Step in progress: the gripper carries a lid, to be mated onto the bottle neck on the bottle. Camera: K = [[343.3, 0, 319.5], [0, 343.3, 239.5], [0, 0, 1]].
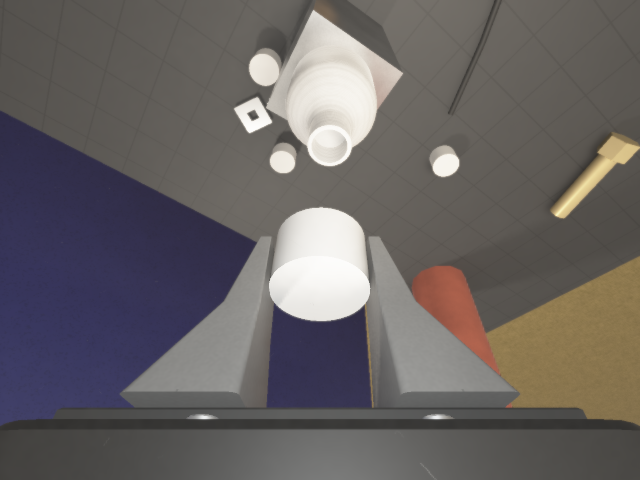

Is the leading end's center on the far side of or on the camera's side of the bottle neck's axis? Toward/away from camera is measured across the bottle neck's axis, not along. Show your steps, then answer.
Leading end at [320, 242], bottle neck at [329, 146]
Gap along the axis ≈ 66.3 mm
Pushed straight on, it lands at [326, 140]
Its miss has a component of 6.2 px towards the camera
Scale that way ≈ 2.09 px/mm
Offset = 6.2 / 2.09 = 3.0 mm
Answer: Camera's side
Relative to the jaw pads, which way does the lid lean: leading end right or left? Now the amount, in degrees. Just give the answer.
1° right
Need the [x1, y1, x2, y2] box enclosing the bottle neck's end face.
[307, 125, 351, 166]
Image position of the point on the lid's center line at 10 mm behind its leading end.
[320, 266]
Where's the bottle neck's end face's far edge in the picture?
[328, 166]
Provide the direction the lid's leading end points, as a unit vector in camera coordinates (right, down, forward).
[0.02, -0.68, 0.74]
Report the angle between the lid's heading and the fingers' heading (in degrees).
5
